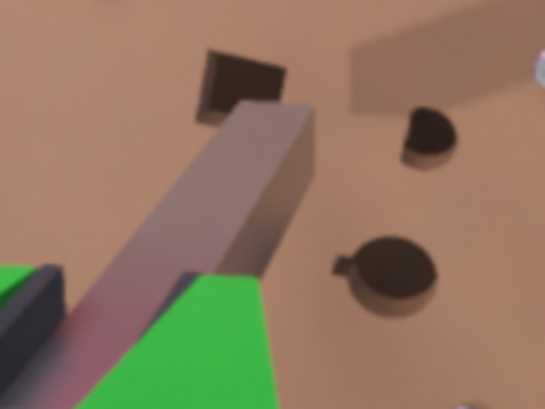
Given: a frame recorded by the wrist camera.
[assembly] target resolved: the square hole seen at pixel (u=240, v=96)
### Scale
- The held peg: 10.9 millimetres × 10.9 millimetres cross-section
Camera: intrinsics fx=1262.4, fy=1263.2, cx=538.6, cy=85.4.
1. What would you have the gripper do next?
Twist the held peg 11 deg clockwise, as seen from its rear end. Move the held peg 8.4 mm to the left and 2.7 mm toward the top of the picture. Then push it straight in.

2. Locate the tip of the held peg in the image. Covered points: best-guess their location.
(279, 136)

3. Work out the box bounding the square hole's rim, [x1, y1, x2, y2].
[195, 49, 287, 141]

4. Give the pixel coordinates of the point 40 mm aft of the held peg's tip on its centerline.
(208, 247)

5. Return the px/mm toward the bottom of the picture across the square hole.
6.2

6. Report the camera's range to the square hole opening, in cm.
20.1 cm

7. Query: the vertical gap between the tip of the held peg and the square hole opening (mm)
11.2 mm

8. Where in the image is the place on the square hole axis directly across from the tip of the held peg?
(221, 118)

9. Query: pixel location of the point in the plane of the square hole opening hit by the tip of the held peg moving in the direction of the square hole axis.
(295, 113)
